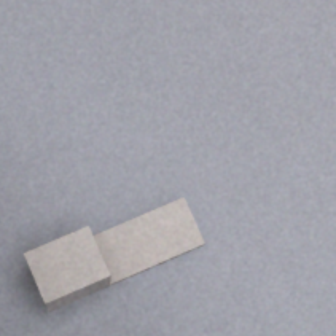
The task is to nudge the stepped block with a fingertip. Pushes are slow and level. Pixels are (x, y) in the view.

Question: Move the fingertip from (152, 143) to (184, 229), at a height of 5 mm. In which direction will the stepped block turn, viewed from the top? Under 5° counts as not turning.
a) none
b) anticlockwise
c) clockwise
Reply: c
